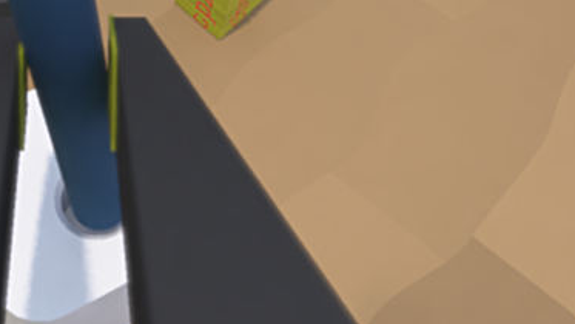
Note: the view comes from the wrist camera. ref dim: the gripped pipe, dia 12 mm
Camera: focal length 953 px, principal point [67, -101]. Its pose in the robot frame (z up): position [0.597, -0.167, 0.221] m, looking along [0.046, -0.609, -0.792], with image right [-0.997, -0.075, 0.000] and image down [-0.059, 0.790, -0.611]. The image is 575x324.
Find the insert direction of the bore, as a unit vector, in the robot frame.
[0.00, 0.00, -1.00]
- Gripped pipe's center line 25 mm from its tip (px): [88, 152]
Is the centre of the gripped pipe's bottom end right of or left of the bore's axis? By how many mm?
Right, 0.9 mm
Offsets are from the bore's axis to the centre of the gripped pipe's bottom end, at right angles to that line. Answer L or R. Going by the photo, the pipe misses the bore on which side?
R
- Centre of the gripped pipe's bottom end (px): [99, 201]
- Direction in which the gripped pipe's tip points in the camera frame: [0.11, 0.61, 0.79]
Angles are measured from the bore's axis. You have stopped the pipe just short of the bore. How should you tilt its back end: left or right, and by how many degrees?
Right, 6.4°
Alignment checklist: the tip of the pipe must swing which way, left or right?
left
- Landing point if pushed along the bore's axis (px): [99, 205]
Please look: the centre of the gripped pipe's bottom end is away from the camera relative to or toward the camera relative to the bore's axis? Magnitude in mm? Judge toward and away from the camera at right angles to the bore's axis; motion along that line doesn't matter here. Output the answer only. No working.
Toward, 1.3 mm
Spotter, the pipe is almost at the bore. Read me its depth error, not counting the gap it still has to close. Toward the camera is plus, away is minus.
+1.3 mm
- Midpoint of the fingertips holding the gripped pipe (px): [67, 61]
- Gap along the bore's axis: 2.0 mm
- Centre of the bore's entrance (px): [95, 198]
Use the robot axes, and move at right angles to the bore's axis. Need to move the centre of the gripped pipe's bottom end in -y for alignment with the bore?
Yes
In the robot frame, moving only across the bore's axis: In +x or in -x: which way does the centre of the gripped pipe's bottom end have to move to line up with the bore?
+x
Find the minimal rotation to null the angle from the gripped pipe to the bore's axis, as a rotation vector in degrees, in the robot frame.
[0, -6, 0]
